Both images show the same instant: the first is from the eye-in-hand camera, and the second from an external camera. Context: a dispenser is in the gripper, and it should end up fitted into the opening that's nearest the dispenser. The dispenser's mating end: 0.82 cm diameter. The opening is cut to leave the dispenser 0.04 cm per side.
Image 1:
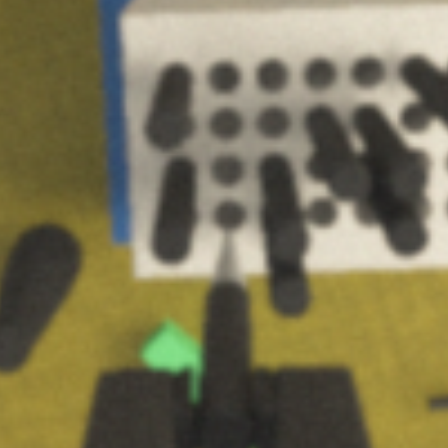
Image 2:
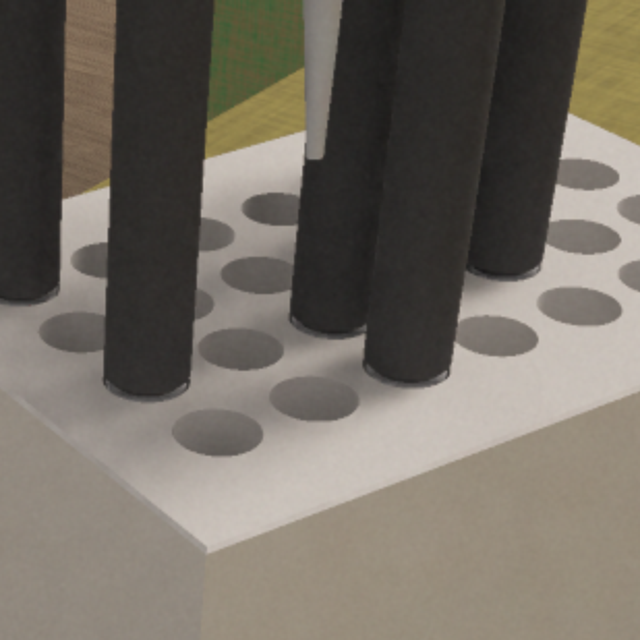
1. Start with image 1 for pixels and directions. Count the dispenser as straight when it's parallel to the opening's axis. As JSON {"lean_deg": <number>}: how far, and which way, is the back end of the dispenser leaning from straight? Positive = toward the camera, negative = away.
{"lean_deg": 3}
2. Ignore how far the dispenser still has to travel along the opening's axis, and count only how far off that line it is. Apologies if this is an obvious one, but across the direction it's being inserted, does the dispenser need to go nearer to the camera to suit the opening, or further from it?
further
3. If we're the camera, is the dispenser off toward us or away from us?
toward us
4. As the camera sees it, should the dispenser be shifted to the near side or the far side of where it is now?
the far side
